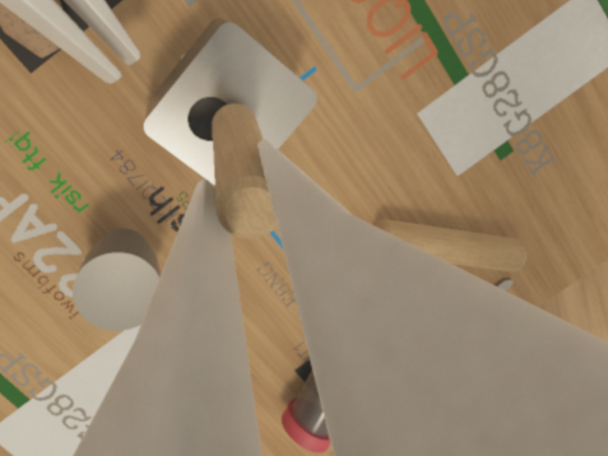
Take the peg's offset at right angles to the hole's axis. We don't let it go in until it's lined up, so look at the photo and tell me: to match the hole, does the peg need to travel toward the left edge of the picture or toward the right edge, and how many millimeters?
Toward the left edge, 8.5 mm

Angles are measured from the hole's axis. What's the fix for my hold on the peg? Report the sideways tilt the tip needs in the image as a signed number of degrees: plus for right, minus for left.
-4°

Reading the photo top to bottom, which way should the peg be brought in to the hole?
Toward the top

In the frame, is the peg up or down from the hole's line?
It's down from the line in the frame.

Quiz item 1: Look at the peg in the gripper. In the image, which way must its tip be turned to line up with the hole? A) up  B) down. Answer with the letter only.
B

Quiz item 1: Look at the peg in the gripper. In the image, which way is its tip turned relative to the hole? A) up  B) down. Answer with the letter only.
A

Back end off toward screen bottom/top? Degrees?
Toward screen bottom, 3°
